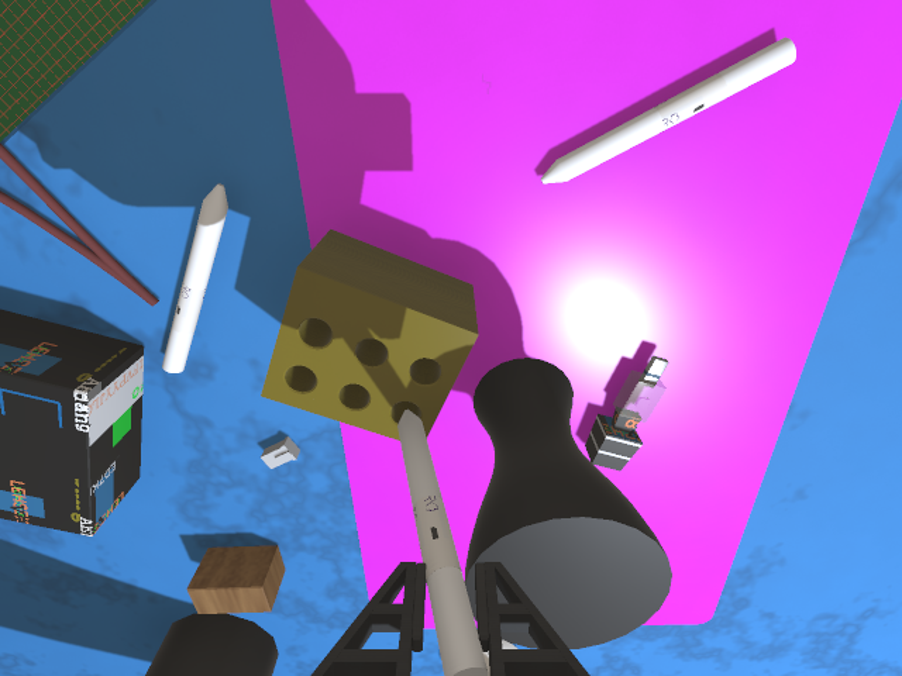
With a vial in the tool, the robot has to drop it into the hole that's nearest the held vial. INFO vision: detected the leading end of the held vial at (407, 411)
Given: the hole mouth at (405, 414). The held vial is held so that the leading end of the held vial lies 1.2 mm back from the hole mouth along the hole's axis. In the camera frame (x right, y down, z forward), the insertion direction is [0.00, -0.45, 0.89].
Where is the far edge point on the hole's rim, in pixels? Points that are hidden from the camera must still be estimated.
(404, 426)
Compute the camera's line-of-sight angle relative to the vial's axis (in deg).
38
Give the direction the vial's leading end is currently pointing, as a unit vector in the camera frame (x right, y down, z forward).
[-0.22, -0.45, 0.87]
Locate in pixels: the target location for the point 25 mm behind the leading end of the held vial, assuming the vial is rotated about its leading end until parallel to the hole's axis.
(400, 458)
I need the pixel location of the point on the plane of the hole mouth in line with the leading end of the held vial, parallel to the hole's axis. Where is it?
(407, 410)
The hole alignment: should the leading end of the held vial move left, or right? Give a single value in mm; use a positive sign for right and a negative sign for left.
0
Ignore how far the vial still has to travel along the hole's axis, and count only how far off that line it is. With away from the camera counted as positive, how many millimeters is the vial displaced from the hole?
-2 mm
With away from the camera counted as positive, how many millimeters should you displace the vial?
2 mm
